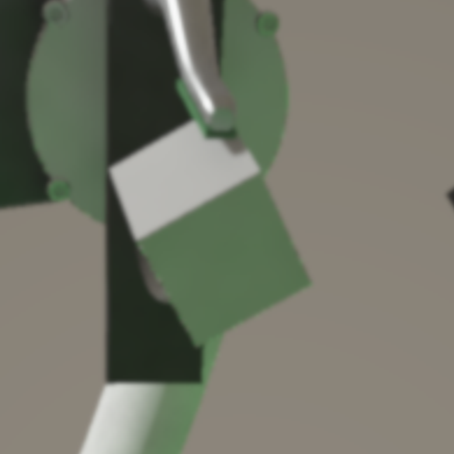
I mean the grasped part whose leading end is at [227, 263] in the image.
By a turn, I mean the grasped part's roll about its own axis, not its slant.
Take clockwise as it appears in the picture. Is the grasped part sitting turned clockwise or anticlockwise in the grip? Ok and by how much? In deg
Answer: Anticlockwise, 30°
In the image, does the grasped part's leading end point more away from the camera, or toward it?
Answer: Toward
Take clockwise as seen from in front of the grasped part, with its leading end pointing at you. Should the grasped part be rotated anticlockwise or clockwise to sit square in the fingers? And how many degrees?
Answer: Clockwise, 30°
